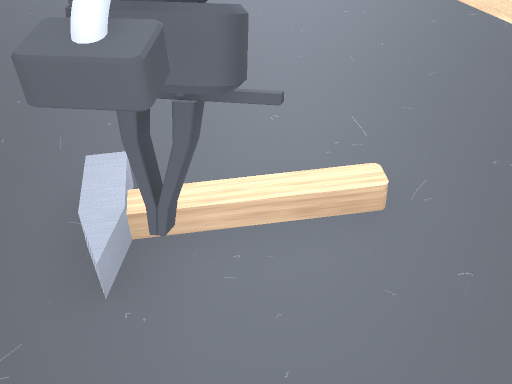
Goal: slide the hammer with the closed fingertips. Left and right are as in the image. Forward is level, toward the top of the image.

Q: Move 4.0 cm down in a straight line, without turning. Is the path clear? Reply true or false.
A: false
